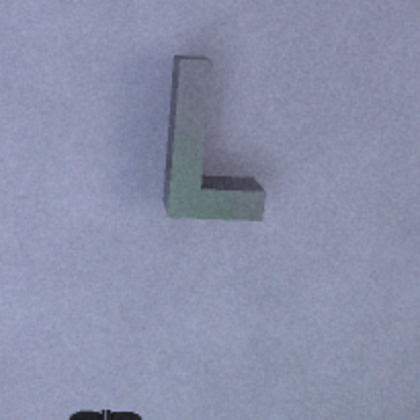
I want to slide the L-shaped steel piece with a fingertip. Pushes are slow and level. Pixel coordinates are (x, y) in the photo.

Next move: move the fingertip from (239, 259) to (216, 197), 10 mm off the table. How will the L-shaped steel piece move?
It slides along with almost no turn.
